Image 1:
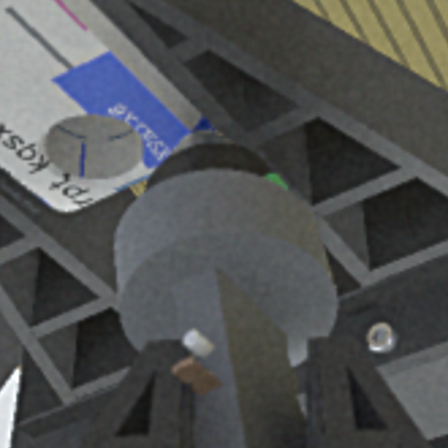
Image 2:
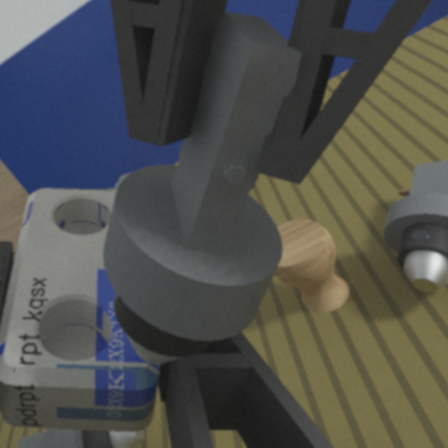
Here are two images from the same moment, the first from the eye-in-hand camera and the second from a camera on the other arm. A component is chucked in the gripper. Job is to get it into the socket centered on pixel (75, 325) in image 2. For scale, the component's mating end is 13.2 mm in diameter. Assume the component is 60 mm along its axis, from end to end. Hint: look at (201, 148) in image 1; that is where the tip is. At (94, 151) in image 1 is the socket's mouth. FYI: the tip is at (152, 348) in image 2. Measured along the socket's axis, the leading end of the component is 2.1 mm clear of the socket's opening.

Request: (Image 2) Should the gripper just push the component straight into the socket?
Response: Not yet. Tilt the component's back end 9° left and 4° towards the camera, pivoting on its tip. Move the component 15 mm left and 5 mm away from the camera. Then guide it straight in.
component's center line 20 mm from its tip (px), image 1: (220, 250)
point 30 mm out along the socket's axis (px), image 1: (84, 332)
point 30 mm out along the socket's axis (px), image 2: (73, 205)
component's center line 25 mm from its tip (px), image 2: (187, 242)
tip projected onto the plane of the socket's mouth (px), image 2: (151, 355)
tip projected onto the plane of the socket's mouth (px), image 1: (201, 137)
